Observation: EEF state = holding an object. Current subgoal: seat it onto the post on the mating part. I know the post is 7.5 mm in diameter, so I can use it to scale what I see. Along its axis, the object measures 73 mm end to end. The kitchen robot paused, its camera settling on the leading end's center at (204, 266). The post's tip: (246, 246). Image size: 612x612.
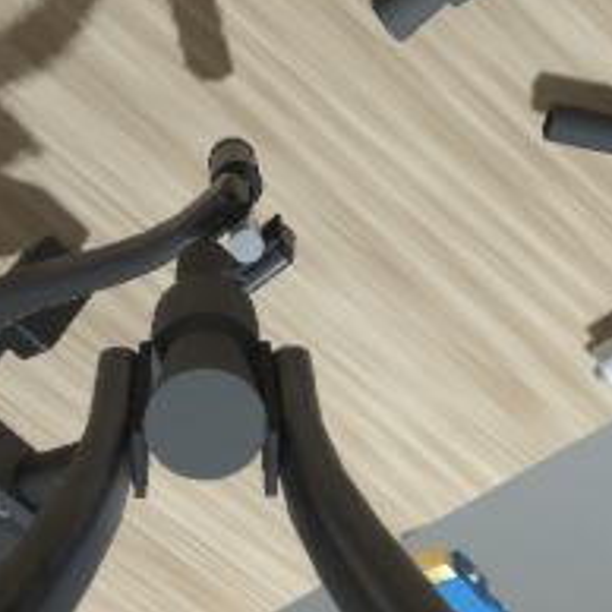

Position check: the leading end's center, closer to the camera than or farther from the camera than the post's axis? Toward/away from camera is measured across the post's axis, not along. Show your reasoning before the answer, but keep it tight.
Leading end at (204, 266), post at (246, 246)
Gap along the axis ≈ 0.2 mm
Pushed straight on, it lands at (204, 266)
Its miss has a component of 15.9 px farther from the camera
Scale that way ≈ 4.3 px/mm
Offset = 15.9 / 4.3 = 3.7 mm
=> farther

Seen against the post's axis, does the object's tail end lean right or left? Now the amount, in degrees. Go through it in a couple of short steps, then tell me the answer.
Leading end at (204, 266)
50 mm back along its center line: (205, 358)
If it were straight, that would be at (205, 358)
The difference has a component of 0.0 px right
At about 5.97 px/mm, that's 0.0 / 5.97 = 0.0 mm
Its tail end leans asin(0.0 / 50) = 0° that way
=> 0°

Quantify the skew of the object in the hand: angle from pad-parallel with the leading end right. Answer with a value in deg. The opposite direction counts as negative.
0

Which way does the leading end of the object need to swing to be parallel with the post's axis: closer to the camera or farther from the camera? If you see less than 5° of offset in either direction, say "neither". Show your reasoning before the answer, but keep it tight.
If it were straight, the object would be seen about 18° from end-on
It's seen about 18° from end-on
Its tail end leans 18 - 18 = 0°
=> neither

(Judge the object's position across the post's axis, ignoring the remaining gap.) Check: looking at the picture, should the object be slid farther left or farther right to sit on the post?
Farther right

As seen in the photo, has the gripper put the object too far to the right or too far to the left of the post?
It has put it too far to the left.

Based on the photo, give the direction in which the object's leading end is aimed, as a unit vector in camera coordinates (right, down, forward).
[-0.02, -0.25, 0.97]

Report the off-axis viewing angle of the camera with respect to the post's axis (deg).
17°
